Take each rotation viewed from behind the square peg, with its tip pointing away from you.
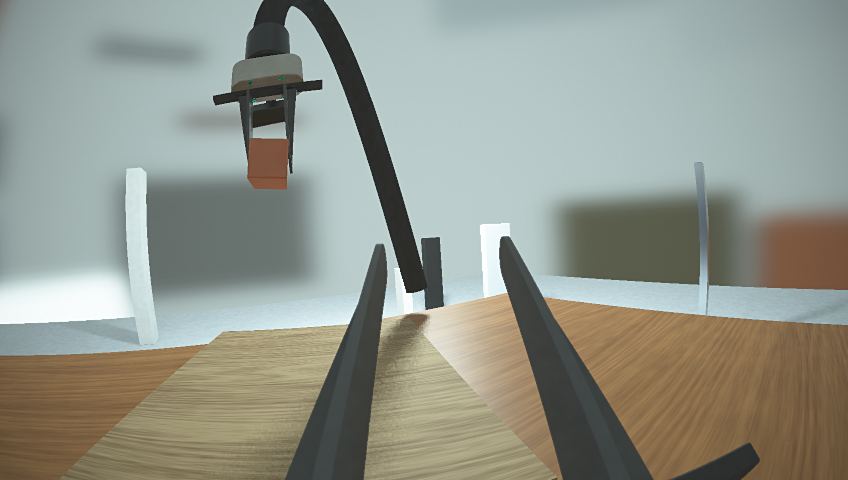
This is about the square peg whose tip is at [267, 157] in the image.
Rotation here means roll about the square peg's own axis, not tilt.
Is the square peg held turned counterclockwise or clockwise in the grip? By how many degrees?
counterclockwise, 9°
